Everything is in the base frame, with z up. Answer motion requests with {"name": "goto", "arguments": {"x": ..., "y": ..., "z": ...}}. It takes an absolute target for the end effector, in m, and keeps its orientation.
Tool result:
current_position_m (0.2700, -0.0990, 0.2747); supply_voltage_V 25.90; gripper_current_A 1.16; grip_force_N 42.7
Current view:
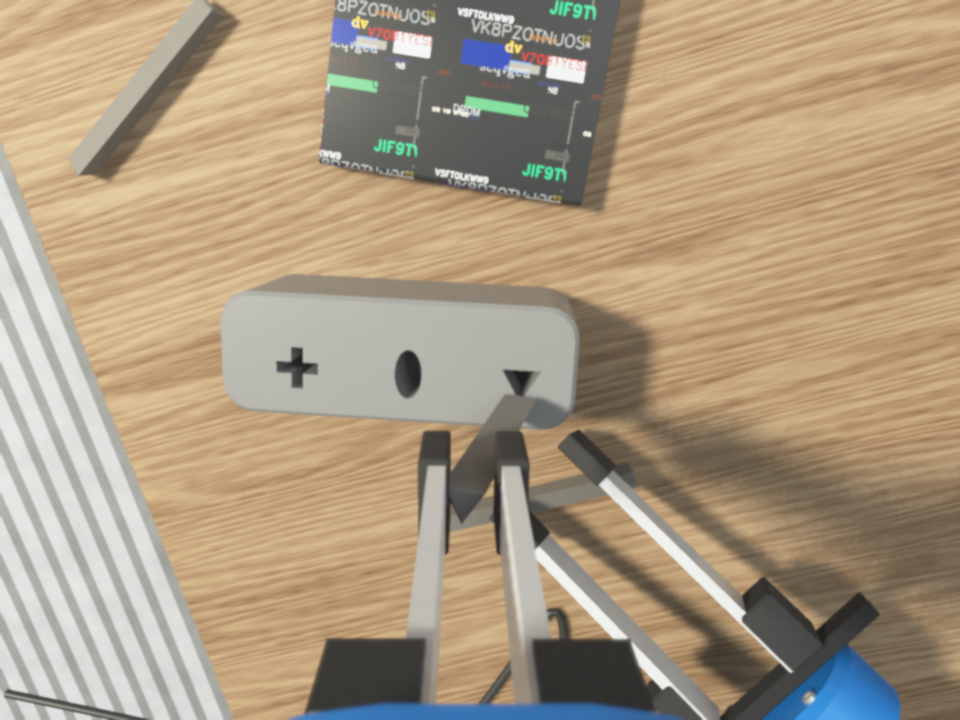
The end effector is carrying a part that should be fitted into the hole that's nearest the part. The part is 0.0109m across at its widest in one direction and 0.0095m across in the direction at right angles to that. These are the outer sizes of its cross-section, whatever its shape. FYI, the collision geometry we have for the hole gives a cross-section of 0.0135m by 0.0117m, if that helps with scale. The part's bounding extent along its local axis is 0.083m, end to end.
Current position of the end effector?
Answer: (0.2700, -0.0990, 0.2747)
